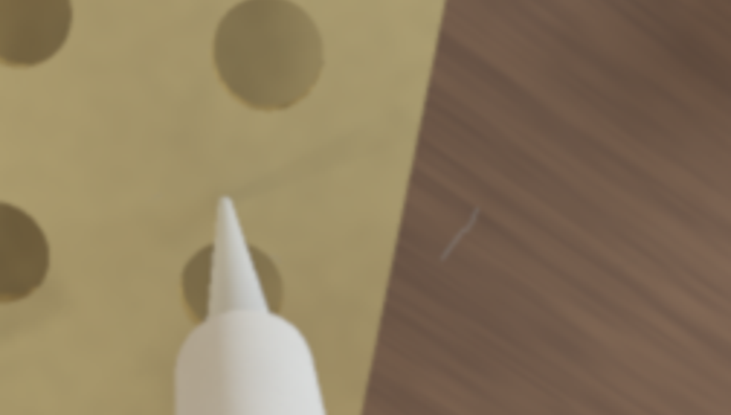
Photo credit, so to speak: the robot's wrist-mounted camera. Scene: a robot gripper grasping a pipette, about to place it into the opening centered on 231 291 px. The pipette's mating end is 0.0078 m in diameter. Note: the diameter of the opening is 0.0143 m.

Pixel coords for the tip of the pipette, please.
(224, 202)
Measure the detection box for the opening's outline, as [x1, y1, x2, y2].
[178, 240, 283, 340]
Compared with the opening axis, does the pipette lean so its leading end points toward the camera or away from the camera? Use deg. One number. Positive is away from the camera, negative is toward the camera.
-3
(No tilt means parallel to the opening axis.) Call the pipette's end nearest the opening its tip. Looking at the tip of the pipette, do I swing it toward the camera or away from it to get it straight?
Away
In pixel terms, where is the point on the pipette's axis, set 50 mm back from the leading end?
(244, 370)
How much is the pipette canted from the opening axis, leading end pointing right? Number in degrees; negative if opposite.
-7
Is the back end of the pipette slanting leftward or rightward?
It slants rightward.
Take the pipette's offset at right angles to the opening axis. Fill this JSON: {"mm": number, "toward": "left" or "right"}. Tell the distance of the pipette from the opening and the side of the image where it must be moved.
{"mm": 3.7, "toward": "right"}
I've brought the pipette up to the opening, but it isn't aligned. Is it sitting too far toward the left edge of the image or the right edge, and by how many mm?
The left edge, 3.7 mm
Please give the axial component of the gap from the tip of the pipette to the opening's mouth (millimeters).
0.3 mm
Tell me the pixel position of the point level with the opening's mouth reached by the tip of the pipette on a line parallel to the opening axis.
(224, 202)
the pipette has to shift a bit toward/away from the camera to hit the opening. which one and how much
away, 11.8 mm
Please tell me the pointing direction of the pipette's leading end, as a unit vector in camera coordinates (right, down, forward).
[-0.10, -0.46, 0.88]
